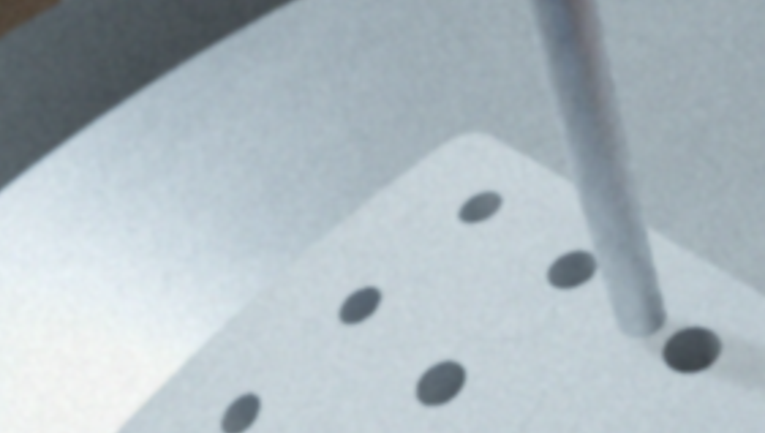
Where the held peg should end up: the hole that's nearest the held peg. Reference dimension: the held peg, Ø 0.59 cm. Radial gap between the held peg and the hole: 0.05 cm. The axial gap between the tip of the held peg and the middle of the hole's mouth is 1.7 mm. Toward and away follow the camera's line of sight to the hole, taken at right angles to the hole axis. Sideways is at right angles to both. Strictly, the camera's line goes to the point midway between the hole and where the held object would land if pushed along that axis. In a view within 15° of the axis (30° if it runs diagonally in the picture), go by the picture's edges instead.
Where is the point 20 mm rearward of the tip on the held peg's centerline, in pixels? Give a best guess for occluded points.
(606, 187)
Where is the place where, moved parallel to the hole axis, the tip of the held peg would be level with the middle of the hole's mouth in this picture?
(645, 330)
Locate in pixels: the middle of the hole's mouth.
(691, 349)
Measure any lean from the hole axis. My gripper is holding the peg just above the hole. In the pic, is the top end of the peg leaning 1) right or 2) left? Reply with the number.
1
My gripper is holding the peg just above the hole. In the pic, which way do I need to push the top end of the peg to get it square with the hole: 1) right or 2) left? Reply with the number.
2
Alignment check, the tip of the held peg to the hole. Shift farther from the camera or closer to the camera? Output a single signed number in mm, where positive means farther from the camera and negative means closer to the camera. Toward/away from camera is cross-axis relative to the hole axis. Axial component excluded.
-5
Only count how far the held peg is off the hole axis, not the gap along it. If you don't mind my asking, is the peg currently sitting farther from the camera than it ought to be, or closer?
farther
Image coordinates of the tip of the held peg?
(642, 320)
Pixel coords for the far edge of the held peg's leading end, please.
(637, 305)
